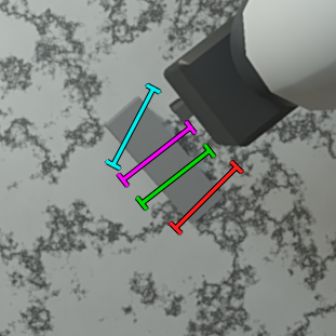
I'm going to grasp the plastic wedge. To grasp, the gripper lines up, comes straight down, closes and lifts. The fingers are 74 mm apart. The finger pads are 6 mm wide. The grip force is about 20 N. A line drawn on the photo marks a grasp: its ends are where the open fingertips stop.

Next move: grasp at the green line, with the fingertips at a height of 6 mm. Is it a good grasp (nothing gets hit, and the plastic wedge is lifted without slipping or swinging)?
Yes.
